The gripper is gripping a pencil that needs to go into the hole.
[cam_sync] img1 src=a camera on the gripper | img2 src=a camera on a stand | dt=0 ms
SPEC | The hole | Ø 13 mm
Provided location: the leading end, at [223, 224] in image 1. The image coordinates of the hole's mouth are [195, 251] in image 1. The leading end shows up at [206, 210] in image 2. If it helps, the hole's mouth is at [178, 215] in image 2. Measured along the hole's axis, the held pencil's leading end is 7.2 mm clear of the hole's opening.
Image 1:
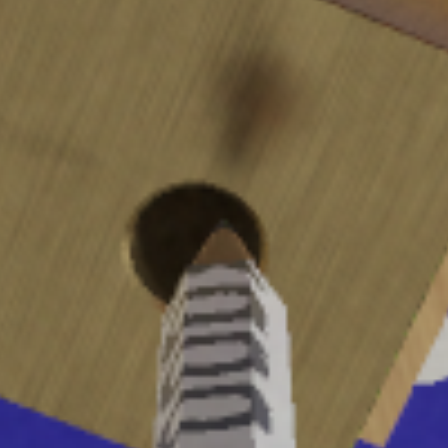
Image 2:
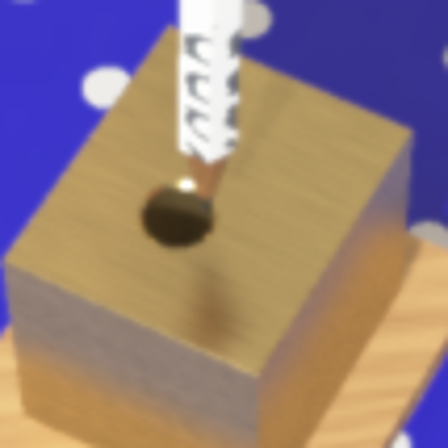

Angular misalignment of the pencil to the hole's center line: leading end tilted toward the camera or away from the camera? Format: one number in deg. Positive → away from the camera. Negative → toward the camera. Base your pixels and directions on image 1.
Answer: 2.6

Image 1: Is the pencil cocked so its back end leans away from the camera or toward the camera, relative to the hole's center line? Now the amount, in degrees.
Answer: Toward, 2.6°

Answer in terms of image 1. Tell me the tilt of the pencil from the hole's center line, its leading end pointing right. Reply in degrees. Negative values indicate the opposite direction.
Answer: -2.8

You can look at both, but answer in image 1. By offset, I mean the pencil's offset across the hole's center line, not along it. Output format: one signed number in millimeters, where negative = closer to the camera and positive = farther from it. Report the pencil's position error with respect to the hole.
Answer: -5.9

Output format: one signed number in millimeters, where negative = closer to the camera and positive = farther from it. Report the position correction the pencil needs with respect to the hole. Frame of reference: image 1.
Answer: 5.9
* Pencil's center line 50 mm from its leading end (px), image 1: [223, 429]
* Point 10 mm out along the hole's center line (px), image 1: [187, 289]
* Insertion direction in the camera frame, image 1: [0.06, -0.44, 0.90]
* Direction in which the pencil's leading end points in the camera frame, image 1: [0.00, -0.41, 0.91]
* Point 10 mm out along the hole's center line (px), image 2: [176, 182]
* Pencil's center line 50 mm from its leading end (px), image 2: [210, 49]
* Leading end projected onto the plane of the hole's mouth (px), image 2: [207, 233]
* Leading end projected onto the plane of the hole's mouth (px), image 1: [228, 198]

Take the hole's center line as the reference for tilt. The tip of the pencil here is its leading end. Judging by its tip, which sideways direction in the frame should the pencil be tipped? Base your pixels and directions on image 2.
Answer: Right

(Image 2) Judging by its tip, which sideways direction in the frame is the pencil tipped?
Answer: Left
